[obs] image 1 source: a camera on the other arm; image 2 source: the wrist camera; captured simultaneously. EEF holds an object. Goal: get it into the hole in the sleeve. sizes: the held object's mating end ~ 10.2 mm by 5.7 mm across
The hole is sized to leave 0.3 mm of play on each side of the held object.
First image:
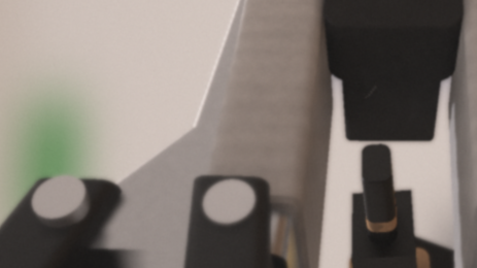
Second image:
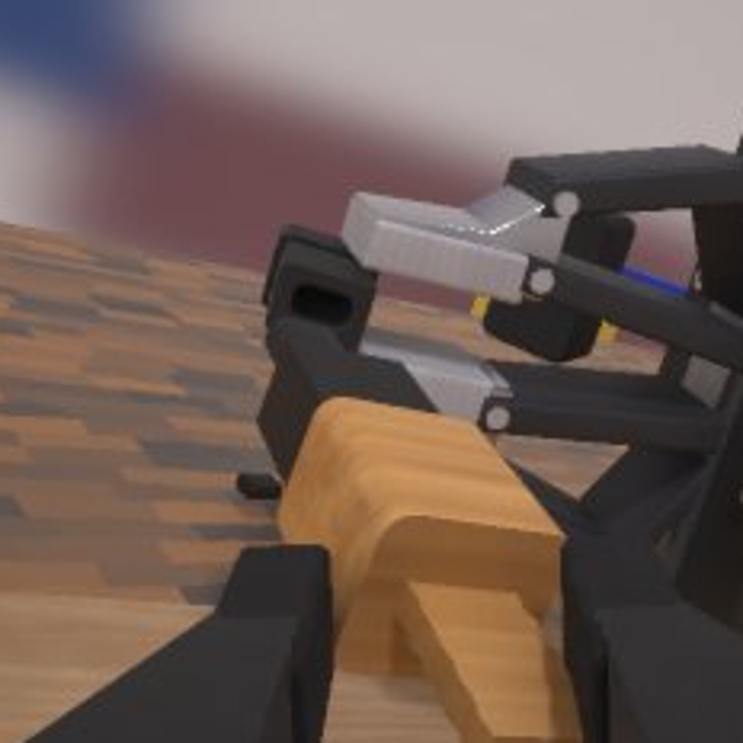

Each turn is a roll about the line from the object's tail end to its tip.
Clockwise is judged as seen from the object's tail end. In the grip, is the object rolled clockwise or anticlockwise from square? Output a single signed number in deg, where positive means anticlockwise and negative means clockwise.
-24
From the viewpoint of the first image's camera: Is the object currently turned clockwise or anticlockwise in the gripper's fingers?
anticlockwise
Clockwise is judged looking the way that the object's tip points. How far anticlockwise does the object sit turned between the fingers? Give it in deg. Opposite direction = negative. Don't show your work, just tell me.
-24
